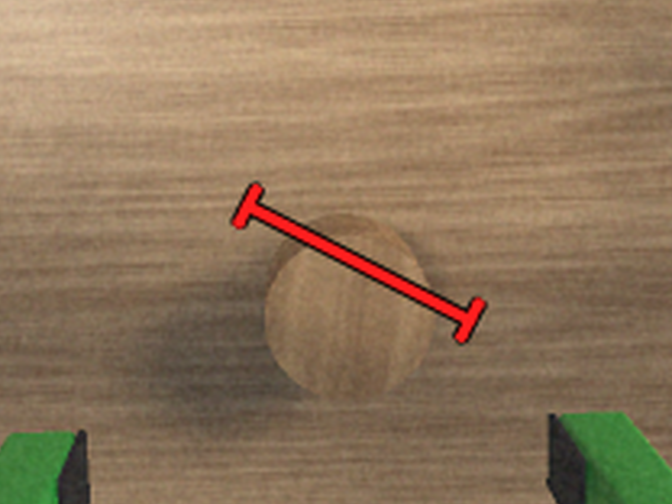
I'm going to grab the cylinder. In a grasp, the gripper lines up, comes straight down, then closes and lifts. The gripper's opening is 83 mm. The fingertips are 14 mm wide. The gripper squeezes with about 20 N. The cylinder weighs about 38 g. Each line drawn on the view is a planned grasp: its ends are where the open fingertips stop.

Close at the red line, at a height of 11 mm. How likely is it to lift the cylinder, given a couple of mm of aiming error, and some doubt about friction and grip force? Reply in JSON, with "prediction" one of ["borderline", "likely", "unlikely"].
{"prediction": "likely"}
